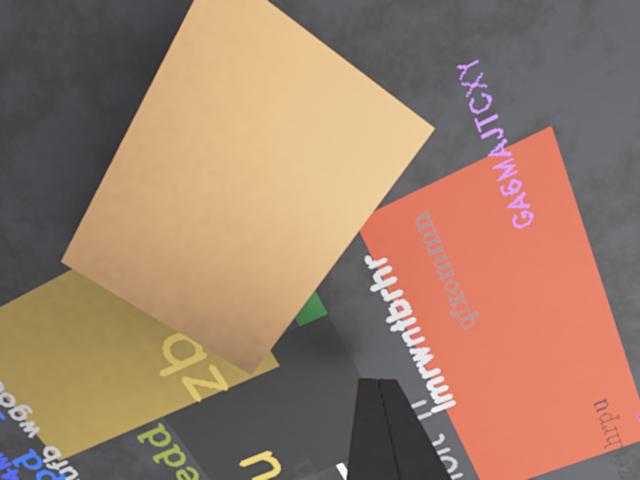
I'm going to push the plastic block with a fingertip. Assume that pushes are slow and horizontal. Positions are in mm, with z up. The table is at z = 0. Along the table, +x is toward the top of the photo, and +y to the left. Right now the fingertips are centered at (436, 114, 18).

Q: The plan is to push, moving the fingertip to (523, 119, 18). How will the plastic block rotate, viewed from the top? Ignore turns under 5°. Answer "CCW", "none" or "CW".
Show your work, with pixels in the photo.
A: The push goes from (376, 389) to (371, 127).
In the photo, it goes mostly up.
The center of mass is at (250, 192).
The push's line passes right of the center of mass.
Pushing up, right of the center of mass, turns it counterclockwise.
Answer: CCW

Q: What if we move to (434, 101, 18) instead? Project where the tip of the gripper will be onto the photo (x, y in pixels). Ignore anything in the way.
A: (412, 396)
